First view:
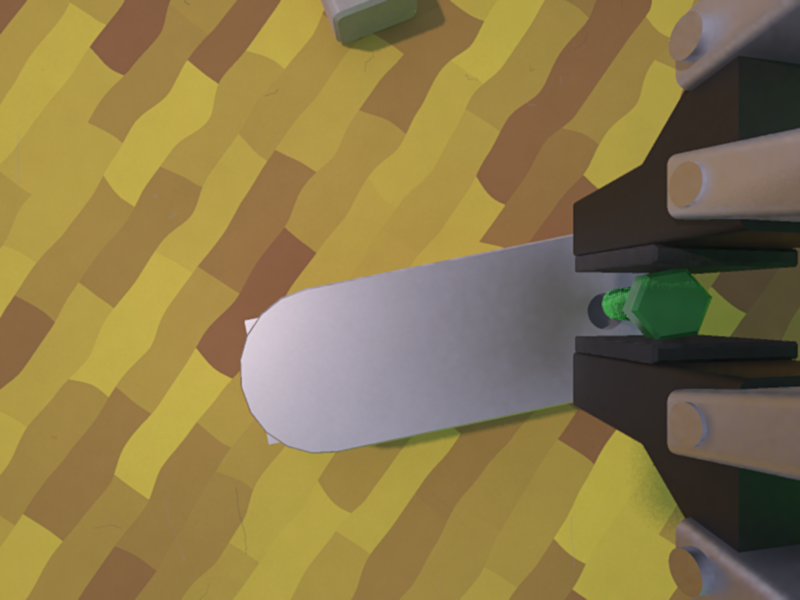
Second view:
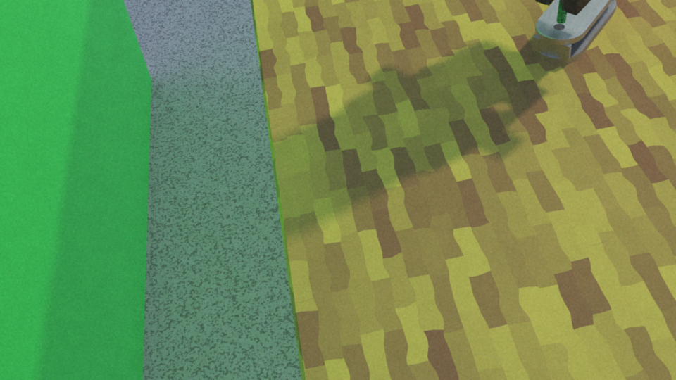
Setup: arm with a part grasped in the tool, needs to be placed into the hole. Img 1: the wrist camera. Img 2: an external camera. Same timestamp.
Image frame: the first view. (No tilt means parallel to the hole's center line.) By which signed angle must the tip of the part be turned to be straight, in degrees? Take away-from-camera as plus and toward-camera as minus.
-8°
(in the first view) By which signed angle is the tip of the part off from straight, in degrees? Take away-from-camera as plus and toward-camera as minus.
+8°
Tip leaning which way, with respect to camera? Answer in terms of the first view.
Away from the camera.
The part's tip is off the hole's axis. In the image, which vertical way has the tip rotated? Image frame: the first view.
Up
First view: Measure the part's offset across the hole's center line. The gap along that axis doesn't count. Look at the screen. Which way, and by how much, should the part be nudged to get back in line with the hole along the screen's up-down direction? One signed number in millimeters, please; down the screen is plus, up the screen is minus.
+1.2 mm
